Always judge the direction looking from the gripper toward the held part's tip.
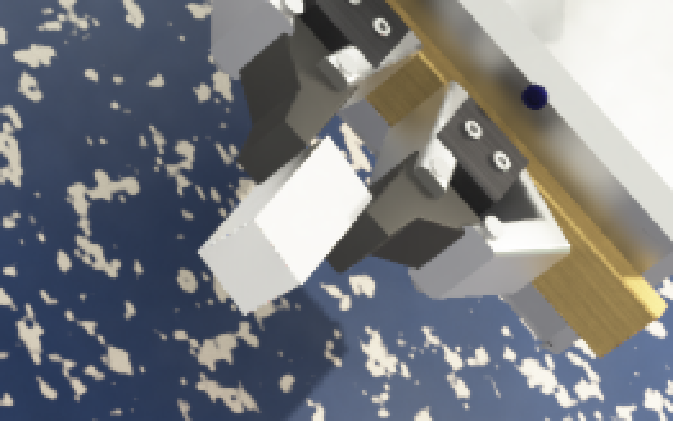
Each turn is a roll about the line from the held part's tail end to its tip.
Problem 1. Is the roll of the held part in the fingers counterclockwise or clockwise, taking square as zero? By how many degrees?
7° counterclockwise
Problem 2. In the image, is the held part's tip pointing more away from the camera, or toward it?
toward
